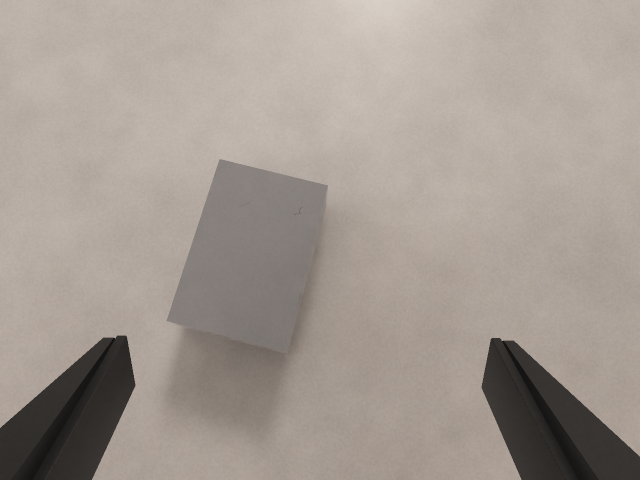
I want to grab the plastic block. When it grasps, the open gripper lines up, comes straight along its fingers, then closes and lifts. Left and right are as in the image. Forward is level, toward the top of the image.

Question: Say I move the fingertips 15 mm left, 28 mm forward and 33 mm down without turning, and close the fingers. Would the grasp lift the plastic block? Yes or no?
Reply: Yes
